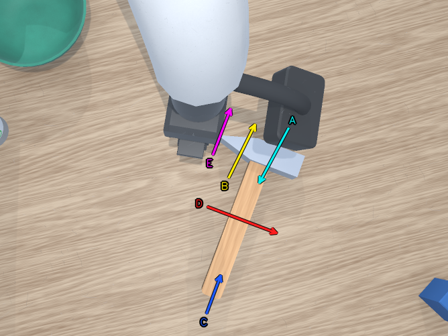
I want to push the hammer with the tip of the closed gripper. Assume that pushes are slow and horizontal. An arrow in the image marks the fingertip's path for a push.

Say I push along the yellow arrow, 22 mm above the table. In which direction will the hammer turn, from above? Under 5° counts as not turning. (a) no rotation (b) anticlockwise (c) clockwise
c
